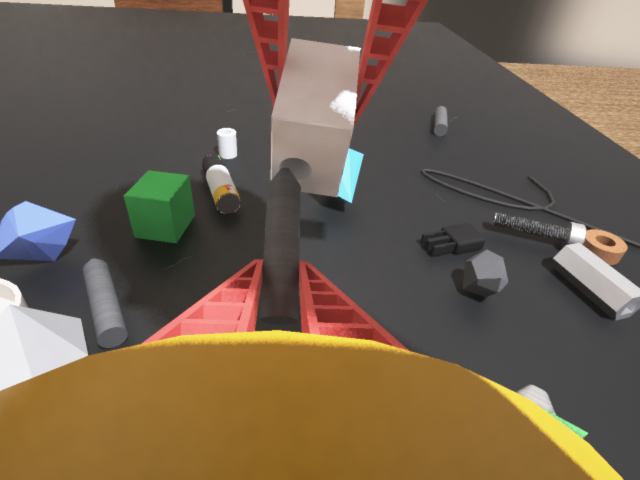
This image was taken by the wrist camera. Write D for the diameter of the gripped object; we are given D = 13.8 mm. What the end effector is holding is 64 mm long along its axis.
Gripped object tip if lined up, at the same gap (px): (295, 171)
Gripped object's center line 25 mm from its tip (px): (282, 222)

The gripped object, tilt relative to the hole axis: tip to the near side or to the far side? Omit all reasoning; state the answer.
Near side
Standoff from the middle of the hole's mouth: 0.0010 m
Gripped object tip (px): (285, 170)

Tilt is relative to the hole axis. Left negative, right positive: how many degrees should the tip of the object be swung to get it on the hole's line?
7.6°

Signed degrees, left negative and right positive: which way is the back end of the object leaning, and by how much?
+7.6°
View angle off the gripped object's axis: 57.0°
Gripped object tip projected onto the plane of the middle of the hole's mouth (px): (285, 168)
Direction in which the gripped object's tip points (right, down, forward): [0.01, -0.91, 0.42]
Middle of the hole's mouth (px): (295, 169)
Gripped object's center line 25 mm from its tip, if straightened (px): (275, 216)
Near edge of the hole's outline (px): (297, 158)
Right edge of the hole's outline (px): (311, 172)
